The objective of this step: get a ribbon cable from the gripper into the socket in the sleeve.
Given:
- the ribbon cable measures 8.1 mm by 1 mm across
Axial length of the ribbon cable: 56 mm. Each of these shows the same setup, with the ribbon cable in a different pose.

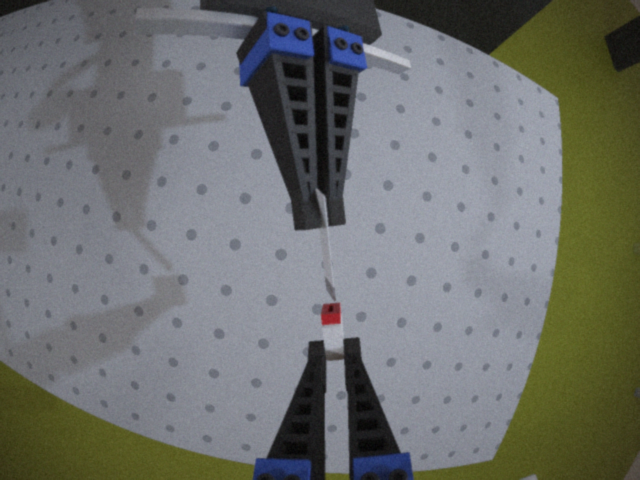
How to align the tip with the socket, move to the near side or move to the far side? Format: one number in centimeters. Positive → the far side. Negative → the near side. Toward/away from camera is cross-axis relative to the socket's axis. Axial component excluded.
-0.5
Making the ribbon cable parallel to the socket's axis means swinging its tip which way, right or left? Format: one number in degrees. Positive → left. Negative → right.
0
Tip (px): (331, 295)
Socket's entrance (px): (330, 308)

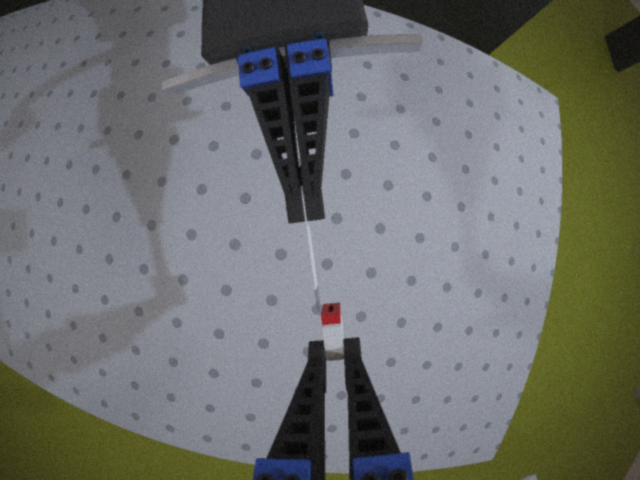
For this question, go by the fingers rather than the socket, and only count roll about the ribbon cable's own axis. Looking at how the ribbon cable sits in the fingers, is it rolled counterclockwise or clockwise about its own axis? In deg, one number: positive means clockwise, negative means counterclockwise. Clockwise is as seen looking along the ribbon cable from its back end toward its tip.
0
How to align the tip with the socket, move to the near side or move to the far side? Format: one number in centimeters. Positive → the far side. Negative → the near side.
-0.2
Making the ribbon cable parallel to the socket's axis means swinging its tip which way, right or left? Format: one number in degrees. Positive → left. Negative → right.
+1
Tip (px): (318, 308)
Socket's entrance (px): (330, 308)

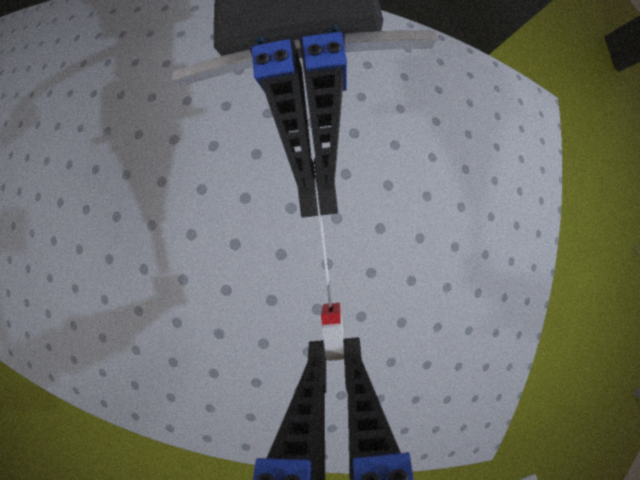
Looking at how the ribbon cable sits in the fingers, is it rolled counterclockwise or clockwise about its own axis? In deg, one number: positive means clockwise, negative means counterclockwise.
0
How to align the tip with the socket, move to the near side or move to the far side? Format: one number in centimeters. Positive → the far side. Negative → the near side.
0.0
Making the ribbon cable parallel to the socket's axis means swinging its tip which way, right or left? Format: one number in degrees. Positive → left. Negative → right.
0
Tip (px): (330, 304)
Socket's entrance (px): (330, 308)

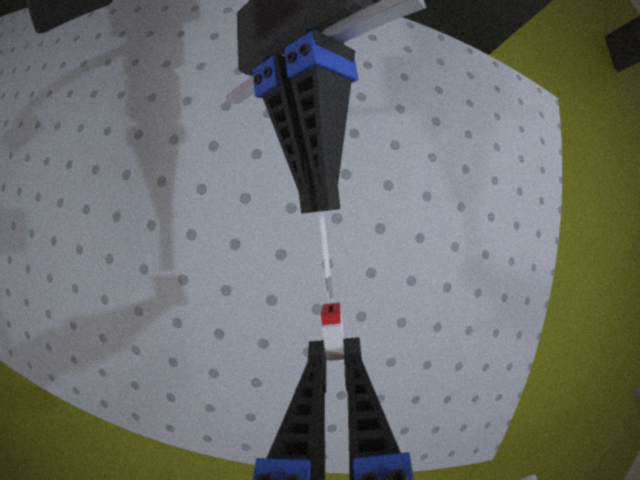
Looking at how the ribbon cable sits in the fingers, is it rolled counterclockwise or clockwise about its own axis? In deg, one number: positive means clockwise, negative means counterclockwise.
-28
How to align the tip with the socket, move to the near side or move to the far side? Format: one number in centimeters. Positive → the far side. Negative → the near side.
-0.2
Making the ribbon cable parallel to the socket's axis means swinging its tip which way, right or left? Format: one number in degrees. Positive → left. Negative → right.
0
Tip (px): (330, 298)
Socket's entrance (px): (330, 308)

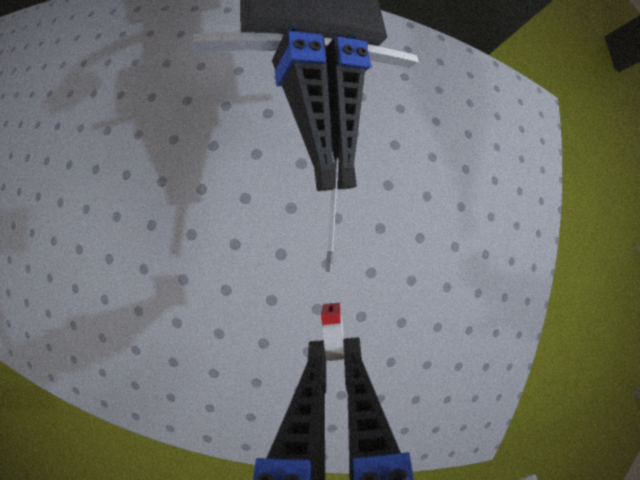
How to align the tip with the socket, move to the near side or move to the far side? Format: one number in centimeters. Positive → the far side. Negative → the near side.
-0.9
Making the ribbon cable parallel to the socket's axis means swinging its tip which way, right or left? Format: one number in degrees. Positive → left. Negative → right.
-10
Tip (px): (328, 272)
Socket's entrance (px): (330, 308)
